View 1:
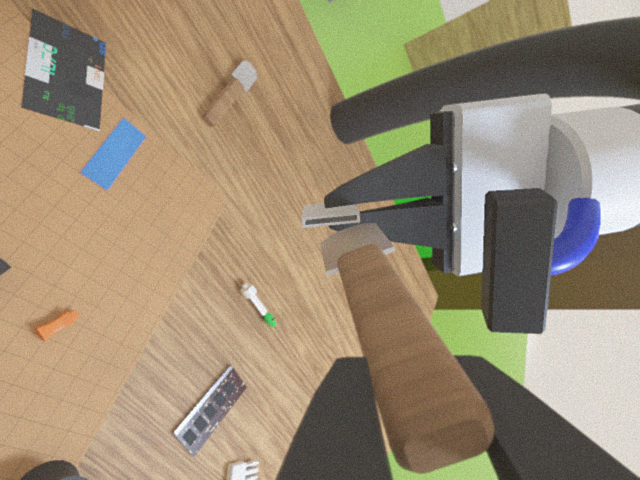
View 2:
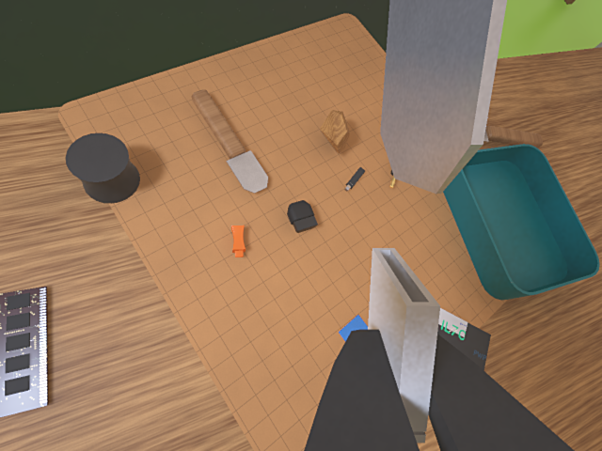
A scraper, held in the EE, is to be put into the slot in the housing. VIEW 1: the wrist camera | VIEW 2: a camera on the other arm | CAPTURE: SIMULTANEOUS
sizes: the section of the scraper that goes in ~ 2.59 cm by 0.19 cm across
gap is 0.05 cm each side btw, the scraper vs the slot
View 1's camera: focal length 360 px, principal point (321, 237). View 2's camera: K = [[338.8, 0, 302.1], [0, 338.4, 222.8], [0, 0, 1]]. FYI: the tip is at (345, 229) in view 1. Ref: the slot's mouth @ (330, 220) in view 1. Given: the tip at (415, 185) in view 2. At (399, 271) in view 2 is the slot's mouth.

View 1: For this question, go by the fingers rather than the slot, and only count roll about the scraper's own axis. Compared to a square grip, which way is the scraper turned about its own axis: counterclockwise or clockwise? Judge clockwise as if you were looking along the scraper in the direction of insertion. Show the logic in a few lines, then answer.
Across its tip, its midline runs from (332, 234) to (358, 224)
Square in the fingers, that would run from (331, 230) to (359, 229)
So it's rolled about 20° counterclockwise
So: Counterclockwise

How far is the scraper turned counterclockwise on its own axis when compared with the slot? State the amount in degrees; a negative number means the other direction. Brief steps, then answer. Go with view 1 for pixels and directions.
Across its tip, its midline runs from (332, 234) to (358, 224)
Matched to the slot, that would run from (331, 231) to (359, 228)
So it's rolled about 15° counterclockwise
So: 15

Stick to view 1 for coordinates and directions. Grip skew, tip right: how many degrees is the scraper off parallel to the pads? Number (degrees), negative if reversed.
-3

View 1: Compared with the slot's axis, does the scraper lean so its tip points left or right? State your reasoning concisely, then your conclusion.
Tip at (345, 229)
50 mm back along its center line: (365, 272)
If it were straight, that would be at (355, 274)
The difference has a component of 10.3 px right
At about 3.03 px/mm, that's 10.3 / 3.03 = 3.4 mm
Its rear end leans asin(3.4 / 50) = 4° that way, so its tip points left
So: Left
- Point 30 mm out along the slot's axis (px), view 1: (332, 238)
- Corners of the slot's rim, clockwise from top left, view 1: (304, 219), (356, 214), (357, 220), (305, 225)
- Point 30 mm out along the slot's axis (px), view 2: (411, 117)
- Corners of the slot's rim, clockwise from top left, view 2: (378, 249), (390, 249), (429, 302), (412, 302)
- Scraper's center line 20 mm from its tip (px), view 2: (429, 57)
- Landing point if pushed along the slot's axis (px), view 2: (407, 284)
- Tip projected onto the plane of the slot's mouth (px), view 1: (343, 219)
